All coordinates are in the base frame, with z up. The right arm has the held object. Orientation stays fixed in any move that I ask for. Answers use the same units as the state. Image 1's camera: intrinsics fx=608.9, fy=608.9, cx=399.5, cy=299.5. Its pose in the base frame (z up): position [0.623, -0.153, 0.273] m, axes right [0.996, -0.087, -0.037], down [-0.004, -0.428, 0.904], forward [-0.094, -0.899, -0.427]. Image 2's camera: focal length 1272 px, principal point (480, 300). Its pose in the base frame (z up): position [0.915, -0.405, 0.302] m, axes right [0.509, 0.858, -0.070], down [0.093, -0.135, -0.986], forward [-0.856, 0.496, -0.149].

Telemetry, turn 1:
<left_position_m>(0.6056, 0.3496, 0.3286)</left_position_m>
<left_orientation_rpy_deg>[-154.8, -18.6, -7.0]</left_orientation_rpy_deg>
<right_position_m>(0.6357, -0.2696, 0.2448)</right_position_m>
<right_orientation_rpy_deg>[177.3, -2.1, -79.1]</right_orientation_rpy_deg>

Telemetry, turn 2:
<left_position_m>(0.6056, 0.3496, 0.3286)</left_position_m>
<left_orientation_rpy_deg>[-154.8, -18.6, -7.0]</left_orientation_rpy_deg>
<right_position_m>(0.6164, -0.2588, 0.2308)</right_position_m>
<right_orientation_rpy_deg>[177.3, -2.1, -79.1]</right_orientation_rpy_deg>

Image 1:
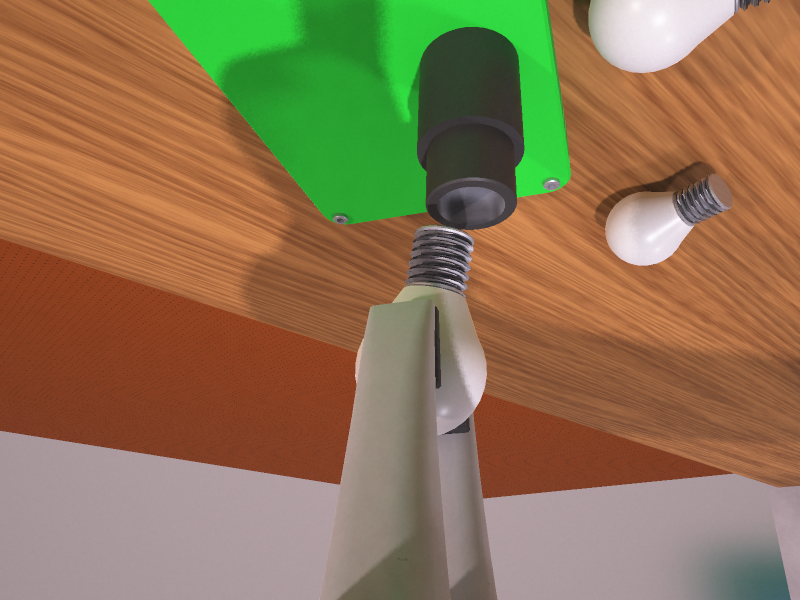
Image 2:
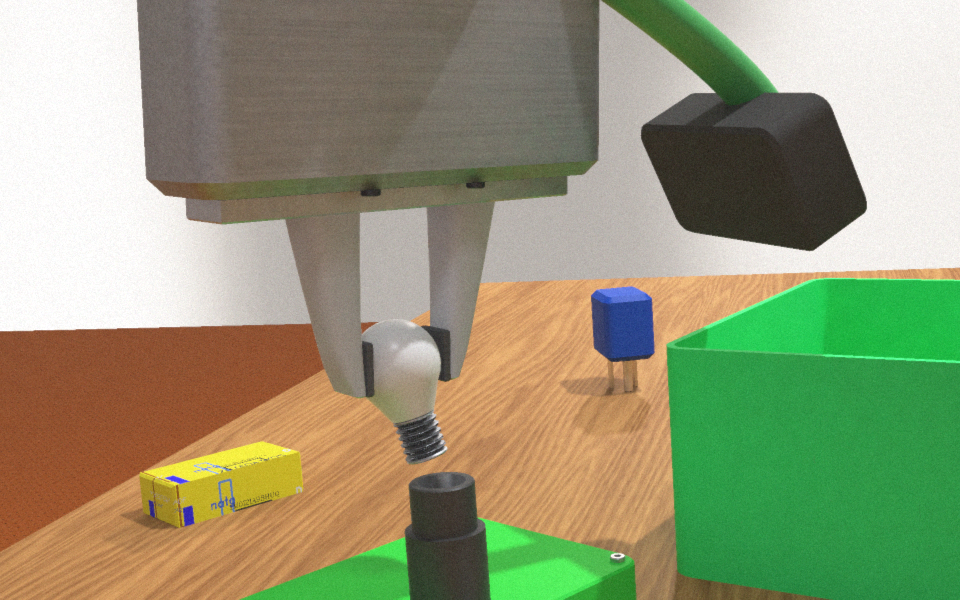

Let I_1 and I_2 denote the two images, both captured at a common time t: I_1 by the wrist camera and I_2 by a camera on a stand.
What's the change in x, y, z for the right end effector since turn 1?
(-0.0193, 0.0108, -0.0140)
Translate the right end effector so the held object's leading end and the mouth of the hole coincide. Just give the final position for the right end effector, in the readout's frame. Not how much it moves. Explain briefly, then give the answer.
Now at (0.6164, -0.2588, 0.2308)
Move by (0.0051, 0.0010, -0.0058)
x: 0.6164 + 0.0051 = 0.6215
y: -0.2588 + 0.0010 = -0.2578
z: 0.2308 - 0.0058 = 0.2250
So: (0.6215, -0.2578, 0.2250)
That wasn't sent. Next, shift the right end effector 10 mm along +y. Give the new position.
(0.6164, -0.2488, 0.2308)
